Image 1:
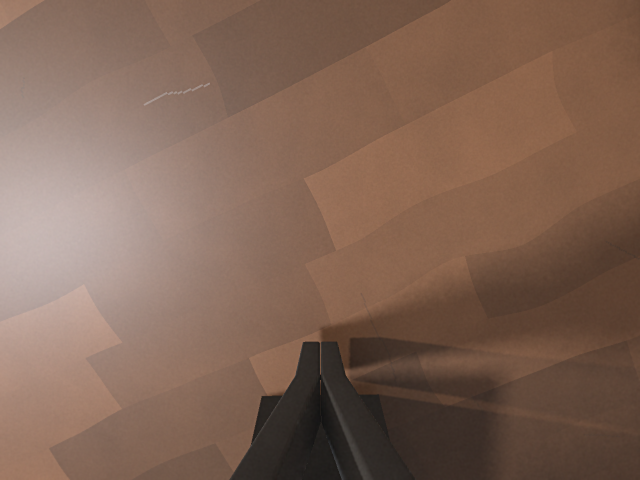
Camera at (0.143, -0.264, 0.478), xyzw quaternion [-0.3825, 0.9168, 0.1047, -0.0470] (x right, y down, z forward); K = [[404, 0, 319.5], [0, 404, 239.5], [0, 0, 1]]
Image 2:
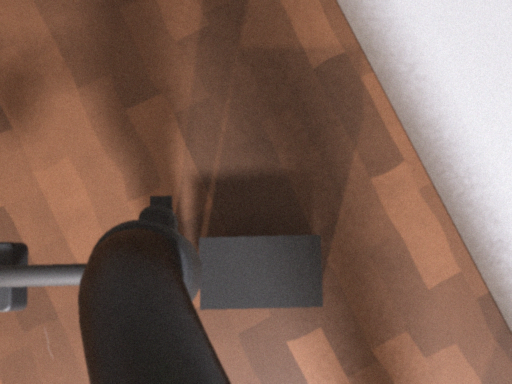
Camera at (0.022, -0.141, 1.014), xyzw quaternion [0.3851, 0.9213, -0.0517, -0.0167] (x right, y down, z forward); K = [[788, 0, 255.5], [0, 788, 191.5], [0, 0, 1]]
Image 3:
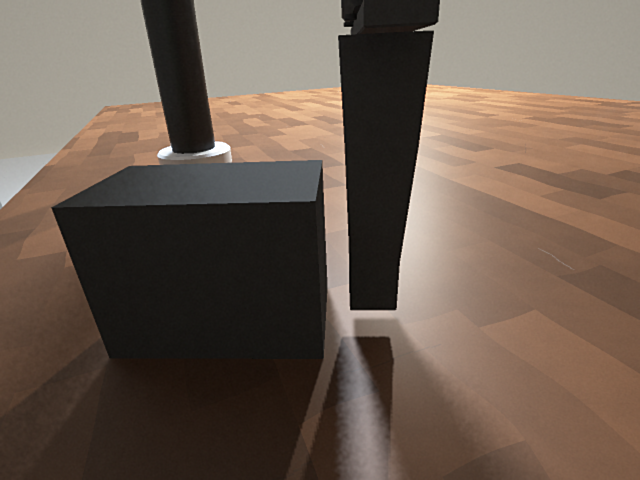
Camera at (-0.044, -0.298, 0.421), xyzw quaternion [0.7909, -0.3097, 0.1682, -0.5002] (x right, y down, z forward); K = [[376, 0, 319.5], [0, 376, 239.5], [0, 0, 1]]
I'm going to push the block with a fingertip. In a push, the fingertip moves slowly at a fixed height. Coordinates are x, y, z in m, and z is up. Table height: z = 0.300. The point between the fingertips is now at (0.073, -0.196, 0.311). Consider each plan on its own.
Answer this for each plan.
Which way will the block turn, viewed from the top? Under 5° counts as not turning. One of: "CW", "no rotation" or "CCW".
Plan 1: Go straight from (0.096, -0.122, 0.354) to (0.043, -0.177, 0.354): CW
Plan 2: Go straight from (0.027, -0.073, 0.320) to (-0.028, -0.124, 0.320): CCW
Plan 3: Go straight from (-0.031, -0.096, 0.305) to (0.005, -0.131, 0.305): no rotation
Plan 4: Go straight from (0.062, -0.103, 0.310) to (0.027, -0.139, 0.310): no rotation
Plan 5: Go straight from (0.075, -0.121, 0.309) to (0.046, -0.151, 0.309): CW
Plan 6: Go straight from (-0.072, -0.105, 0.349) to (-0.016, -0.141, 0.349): CCW
